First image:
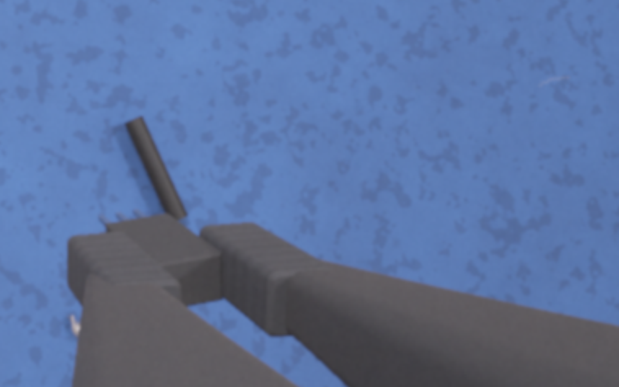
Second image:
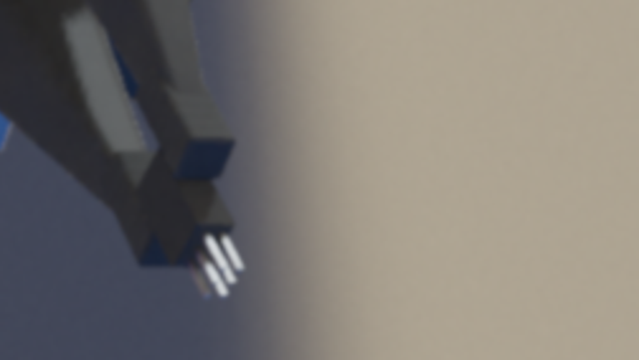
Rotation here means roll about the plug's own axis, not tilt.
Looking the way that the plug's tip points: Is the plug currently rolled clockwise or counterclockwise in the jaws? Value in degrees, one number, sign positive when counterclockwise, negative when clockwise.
5
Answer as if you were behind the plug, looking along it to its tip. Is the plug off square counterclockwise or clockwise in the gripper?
Counterclockwise
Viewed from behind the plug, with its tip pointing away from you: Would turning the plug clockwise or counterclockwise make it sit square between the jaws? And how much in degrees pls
Clockwise, 5 degrees
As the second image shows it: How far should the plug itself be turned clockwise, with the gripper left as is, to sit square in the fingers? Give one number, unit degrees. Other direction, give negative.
-5
